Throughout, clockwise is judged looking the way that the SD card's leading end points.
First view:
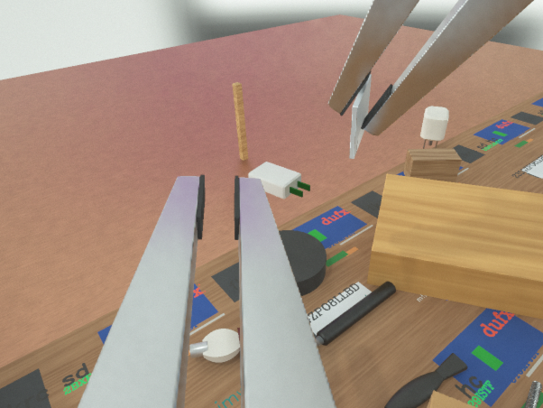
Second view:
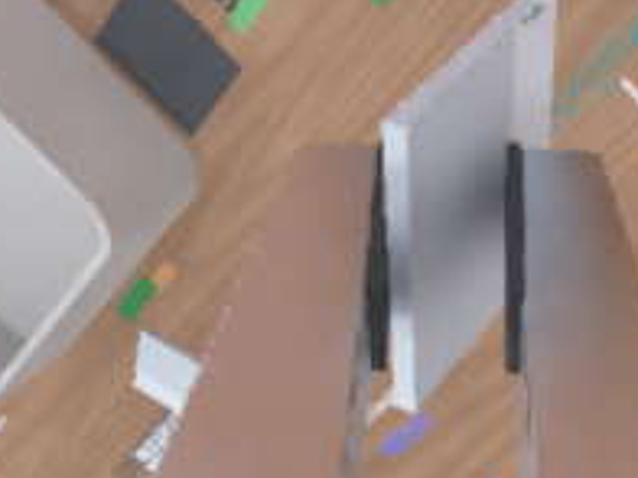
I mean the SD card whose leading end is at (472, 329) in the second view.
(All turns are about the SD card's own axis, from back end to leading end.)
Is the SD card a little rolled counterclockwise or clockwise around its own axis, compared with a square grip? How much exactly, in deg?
Clockwise, 29.6°
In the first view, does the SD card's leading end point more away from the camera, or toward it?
Toward
